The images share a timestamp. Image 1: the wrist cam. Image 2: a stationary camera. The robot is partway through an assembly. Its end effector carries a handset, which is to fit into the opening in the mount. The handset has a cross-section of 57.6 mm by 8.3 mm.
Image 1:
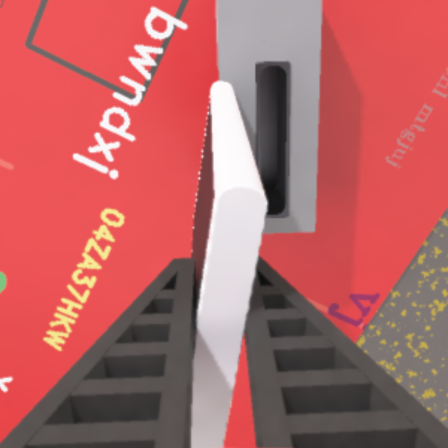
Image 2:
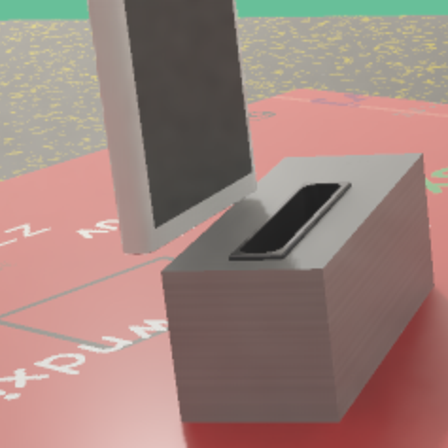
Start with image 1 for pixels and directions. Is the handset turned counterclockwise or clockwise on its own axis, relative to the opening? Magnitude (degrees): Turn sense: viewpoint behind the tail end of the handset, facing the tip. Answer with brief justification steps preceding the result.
Across its tip, its midline runs from (202, 154) to (223, 157)
Matched to the opening, that would run from (202, 156) to (223, 155)
So it's rolled about 10° clockwise
Final answer: clockwise, 10 degrees

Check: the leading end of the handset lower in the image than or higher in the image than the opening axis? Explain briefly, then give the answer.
Tip at (212, 155), opening at (273, 143)
Gap along the axis ≈ 0.9 mm
Pushed straight in, it lands at (212, 155)
Its miss has a component of 11.1 px down in the image
Scale that way ≈ 2.5 px/mm
Offset = 11.1 / 2.5 = 4.4 mm
Final answer: lower

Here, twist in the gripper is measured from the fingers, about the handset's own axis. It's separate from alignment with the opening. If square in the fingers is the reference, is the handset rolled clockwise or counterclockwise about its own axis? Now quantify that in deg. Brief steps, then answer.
Across its tip, its midline runs from (202, 154) to (223, 157)
Square in the fingers, that would run from (202, 156) to (223, 155)
So it's rolled about 10° clockwise
Final answer: clockwise, 10 degrees

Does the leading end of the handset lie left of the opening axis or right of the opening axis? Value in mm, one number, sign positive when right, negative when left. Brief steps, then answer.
Tip at (212, 155), opening at (273, 143)
Gap along the axis ≈ 0.9 mm
Pushed straight in, it lands at (212, 155)
Its miss has a component of 60.5 px left
Scale that way ≈ 2.55 px/mm
Offset = 60.5 / 2.55 = 23.7 mm
Final answer: -23.7
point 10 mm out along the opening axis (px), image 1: (276, 150)
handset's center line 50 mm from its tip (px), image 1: (214, 197)
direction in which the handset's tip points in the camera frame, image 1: [-0.03, -0.34, 0.94]
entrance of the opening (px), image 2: (292, 216)
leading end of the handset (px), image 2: (192, 219)
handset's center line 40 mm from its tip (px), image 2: (171, 53)
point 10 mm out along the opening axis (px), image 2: (288, 175)
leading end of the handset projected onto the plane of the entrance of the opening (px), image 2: (193, 223)
